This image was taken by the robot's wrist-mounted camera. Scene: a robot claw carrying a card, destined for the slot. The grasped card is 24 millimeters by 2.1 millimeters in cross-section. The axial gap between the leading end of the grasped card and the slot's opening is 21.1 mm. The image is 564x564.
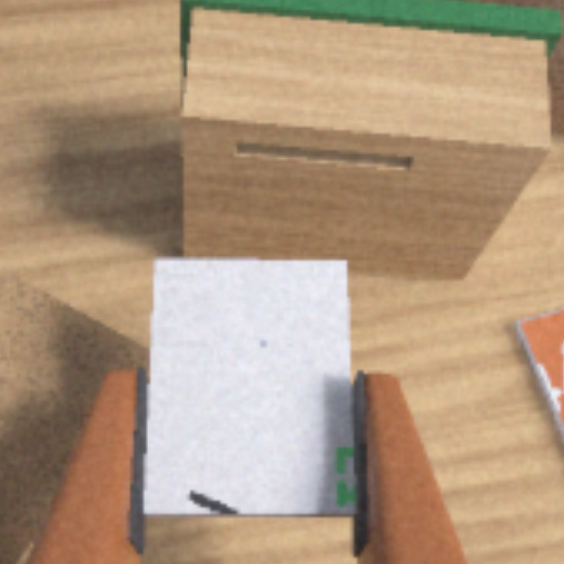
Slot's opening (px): (323, 156)
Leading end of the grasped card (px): (250, 262)
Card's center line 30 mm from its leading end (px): (249, 498)
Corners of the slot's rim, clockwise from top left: (236, 143), (413, 158), (408, 169), (235, 154)
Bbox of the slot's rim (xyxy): [235, 143, 413, 169]
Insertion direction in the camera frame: [0.06, -0.93, 0.35]
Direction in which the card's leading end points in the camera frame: [0.00, -0.92, 0.38]
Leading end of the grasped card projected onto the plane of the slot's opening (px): (260, 119)

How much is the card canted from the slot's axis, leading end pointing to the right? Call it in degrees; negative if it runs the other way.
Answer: -3

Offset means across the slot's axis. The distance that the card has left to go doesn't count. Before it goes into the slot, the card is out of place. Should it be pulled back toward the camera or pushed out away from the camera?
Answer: Pushed out

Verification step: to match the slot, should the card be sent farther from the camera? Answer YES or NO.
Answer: YES

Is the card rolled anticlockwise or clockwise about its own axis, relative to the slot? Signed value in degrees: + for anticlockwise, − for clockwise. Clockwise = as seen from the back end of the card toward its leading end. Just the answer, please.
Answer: 3

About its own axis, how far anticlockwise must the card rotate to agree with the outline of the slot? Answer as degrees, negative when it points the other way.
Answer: -3

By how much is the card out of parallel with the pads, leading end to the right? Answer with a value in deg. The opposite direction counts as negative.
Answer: -1
